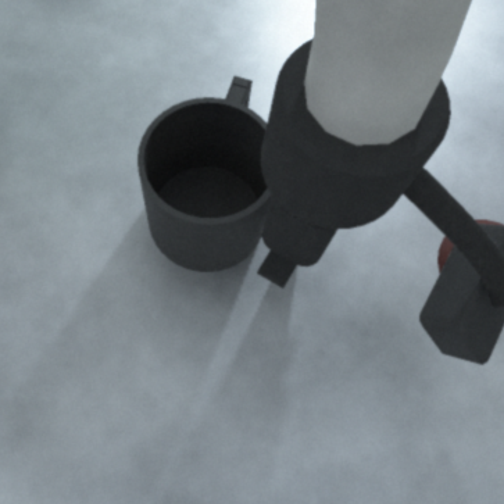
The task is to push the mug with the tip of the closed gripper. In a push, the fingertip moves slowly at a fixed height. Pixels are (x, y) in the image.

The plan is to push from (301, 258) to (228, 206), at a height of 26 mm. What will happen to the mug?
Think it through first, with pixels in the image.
In the image, it goes mostly left.
The center of mass is at (210, 186). Projected to the push's height, it's at (210, 192).
The push's line passes through the center of mass.
Pushing left, through the center of mass, slides it with almost no turn.
Answer: It slides along with almost no turn.
